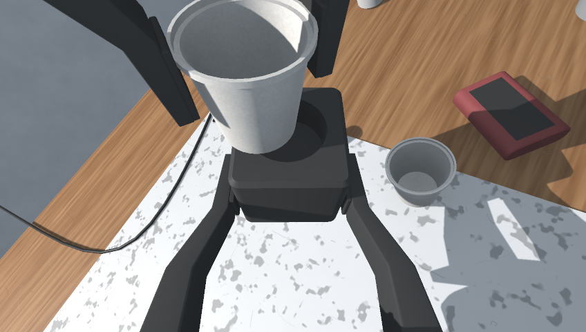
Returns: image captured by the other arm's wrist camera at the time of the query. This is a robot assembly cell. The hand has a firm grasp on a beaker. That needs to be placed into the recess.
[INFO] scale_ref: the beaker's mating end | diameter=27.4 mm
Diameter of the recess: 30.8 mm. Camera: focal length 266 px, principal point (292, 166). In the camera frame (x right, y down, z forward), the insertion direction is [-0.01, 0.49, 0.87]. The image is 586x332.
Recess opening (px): (287, 127)
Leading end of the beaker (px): (258, 122)
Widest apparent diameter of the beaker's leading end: 74 px
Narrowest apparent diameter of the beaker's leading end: 58 px
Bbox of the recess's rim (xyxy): [247, 97, 327, 161]
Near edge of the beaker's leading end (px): (260, 153)
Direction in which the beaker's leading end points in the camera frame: [-0.01, 0.49, 0.87]
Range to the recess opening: 10.3 cm
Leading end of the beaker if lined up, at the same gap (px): (287, 122)
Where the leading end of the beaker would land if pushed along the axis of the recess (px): (259, 128)
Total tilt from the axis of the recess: 0°
